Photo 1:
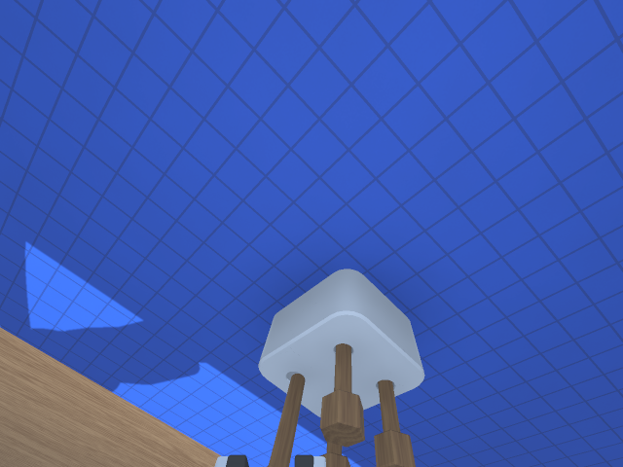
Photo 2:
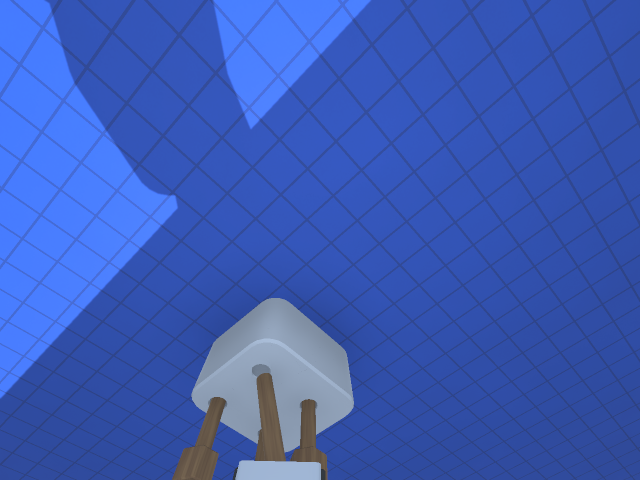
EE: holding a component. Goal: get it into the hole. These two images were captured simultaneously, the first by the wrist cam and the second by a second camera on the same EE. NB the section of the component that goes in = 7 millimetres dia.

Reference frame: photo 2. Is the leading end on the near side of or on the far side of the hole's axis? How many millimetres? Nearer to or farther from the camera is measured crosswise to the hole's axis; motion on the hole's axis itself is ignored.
Far side, 2 mm
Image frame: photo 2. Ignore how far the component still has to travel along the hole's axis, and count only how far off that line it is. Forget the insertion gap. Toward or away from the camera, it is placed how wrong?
Too far away from the camera
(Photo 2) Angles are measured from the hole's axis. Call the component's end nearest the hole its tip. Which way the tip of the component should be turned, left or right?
It should be turned to the right.
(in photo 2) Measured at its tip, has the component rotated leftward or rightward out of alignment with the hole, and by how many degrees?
Leftward, 16°
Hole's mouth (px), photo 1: (294, 377)
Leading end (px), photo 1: (298, 379)
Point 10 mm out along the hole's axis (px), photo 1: (290, 398)
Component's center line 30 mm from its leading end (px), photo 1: (284, 441)
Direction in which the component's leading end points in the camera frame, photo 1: [0.11, -0.16, 0.98]
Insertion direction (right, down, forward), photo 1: [0.11, -0.42, 0.90]
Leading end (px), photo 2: (264, 378)
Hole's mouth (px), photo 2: (260, 371)
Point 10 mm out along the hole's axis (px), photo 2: (256, 392)
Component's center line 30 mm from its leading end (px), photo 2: (274, 450)
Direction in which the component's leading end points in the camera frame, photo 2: [-0.31, -0.35, 0.88]
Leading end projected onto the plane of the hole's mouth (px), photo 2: (264, 374)
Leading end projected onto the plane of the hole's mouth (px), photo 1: (298, 375)
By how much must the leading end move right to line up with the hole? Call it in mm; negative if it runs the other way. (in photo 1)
-2
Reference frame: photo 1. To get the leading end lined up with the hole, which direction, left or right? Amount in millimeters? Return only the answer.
Left, 2 mm
